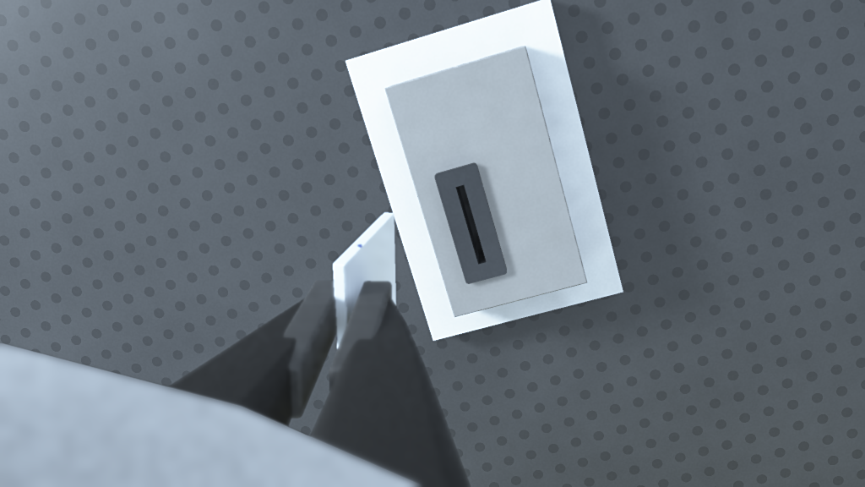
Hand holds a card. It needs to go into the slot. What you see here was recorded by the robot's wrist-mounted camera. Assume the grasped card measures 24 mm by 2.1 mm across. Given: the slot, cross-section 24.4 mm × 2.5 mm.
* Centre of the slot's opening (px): (471, 225)
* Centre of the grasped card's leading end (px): (390, 266)
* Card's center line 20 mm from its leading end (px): (362, 301)
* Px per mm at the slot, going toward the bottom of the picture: 3.3
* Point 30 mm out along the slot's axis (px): (469, 251)
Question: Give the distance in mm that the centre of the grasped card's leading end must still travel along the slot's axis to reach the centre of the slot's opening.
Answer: Can't tell exactly from nearly end-on: probably 61 to 85 mm. A look from the side would help.
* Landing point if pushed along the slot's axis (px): (415, 205)
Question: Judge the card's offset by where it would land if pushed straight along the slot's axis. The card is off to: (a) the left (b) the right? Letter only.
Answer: a
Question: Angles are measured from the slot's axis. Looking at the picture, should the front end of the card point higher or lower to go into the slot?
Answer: lower
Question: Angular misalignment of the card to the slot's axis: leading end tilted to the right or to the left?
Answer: Right
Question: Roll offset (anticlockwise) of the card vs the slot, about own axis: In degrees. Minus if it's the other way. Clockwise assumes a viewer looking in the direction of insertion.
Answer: -17
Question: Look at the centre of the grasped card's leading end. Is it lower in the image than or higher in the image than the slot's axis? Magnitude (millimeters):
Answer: 6 mm higher
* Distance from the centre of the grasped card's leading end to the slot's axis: 17 mm
